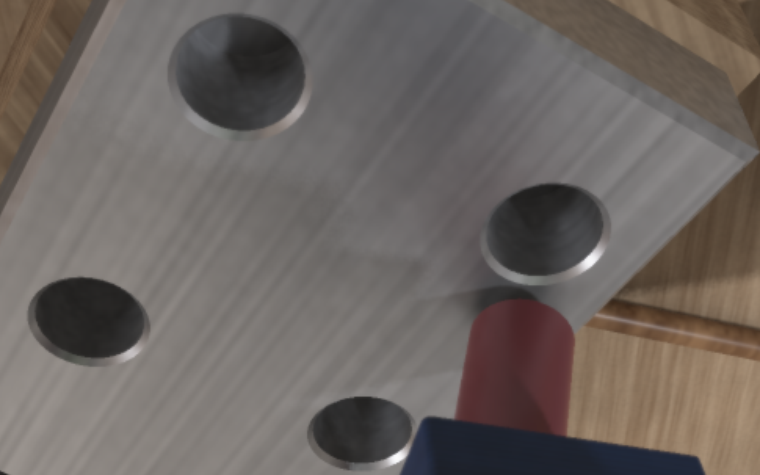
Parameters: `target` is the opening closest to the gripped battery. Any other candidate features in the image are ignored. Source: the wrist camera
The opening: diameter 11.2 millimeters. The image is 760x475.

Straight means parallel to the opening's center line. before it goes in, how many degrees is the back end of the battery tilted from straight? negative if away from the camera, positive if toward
+6°

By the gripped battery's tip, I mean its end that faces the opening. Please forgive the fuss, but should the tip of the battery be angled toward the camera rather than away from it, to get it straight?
Yes

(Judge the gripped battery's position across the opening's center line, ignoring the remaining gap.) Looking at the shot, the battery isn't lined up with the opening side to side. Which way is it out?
Left

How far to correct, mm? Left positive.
-3.9 mm

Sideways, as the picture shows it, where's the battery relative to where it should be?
Too far left

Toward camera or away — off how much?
10.1 mm away from the camera.

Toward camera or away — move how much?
10.1 mm toward the camera.

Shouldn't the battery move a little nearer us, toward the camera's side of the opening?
Yes

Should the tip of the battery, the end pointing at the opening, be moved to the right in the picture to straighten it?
No
